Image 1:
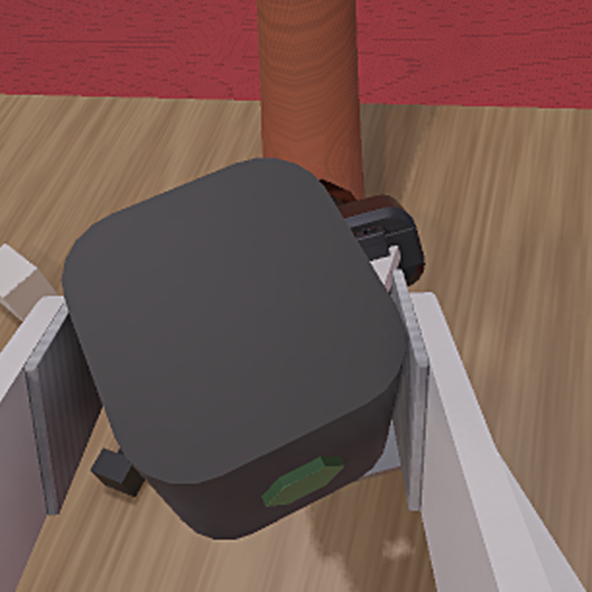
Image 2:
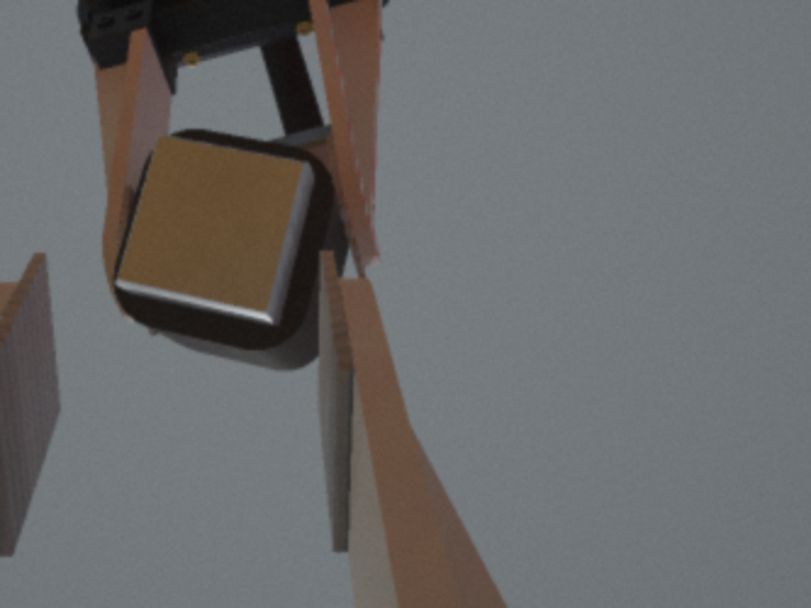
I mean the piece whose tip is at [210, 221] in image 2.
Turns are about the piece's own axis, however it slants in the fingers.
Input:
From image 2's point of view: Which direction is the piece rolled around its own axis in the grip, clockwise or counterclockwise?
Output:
clockwise
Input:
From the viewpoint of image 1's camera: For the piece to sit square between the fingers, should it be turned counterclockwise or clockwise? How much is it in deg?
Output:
clockwise, 25°
